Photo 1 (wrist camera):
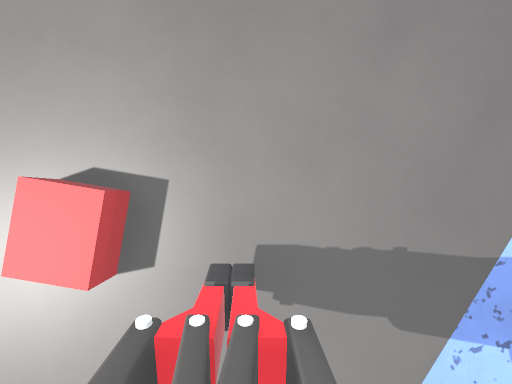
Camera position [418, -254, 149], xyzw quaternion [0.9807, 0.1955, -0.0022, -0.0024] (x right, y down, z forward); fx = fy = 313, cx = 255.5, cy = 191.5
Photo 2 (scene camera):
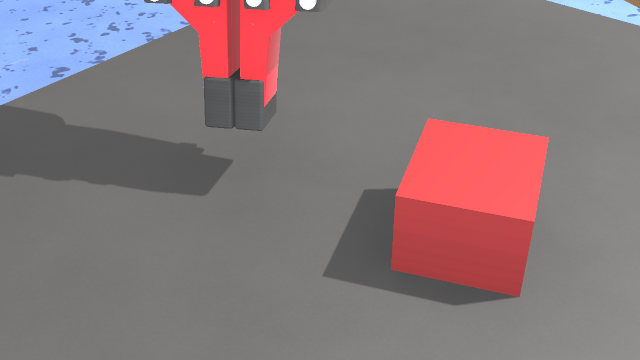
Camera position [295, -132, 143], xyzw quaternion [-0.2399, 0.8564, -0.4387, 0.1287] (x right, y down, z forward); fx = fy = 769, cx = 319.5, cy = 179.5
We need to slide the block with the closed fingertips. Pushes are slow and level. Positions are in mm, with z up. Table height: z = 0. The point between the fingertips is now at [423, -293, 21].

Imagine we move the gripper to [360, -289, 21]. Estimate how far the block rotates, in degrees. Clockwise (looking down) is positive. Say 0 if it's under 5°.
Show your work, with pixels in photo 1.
The push goes from [232, 285] to [92, 217].
In photo 1, it goes mostly left.
The center of mass is at [71, 229]. Projected to the push's height, it's at [60, 232].
The push's line passes above the center of mass.
Pushing left, above the center of mass, turns it counterclockwise.
Answer: -9

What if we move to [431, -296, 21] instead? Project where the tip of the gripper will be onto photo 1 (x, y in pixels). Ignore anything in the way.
[247, 299]

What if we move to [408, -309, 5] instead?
[191, 295]
